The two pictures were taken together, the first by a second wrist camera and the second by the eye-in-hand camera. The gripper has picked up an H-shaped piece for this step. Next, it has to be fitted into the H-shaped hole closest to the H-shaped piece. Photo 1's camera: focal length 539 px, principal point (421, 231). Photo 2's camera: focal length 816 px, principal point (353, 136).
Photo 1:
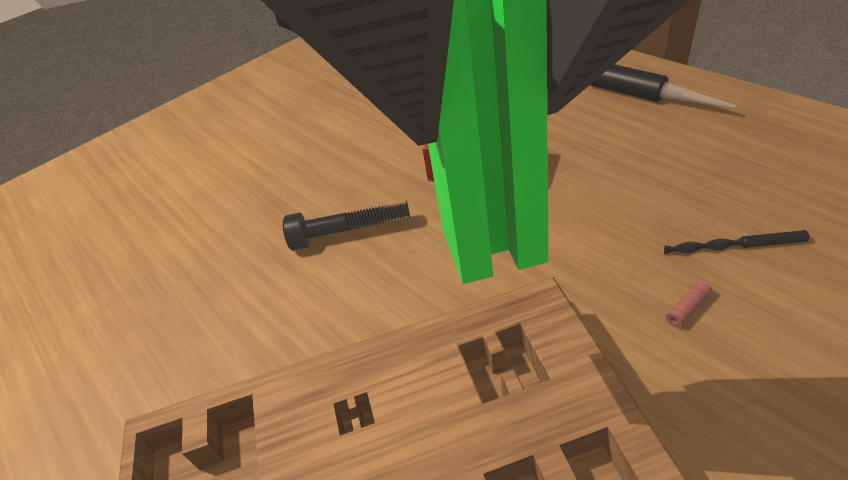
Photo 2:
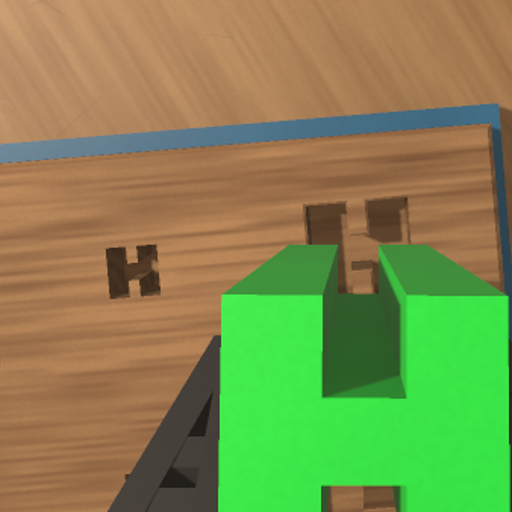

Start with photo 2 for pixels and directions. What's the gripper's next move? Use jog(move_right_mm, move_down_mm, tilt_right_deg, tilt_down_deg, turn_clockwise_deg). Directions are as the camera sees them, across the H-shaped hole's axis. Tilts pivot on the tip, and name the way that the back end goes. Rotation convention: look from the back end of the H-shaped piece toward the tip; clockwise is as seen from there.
jog(1.0, -0.9, 0, 5, -5)
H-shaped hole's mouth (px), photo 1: (502, 360)
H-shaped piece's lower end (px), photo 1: (492, 245)
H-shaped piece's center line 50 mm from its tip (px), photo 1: (476, 72)
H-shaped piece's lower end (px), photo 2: (358, 314)
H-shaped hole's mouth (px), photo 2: (360, 252)
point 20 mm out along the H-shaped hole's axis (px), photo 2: (361, 267)
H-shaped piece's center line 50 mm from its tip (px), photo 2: (361, 382)
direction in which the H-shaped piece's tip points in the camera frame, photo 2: [0.00, 0.07, 1.00]
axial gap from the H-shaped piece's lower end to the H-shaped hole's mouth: 61 mm
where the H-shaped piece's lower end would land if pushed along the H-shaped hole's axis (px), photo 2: (356, 256)
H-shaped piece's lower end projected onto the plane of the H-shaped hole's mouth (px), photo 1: (500, 363)
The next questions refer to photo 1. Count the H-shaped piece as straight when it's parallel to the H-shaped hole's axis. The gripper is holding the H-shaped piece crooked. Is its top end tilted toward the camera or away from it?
away
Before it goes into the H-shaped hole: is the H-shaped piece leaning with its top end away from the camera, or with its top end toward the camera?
away
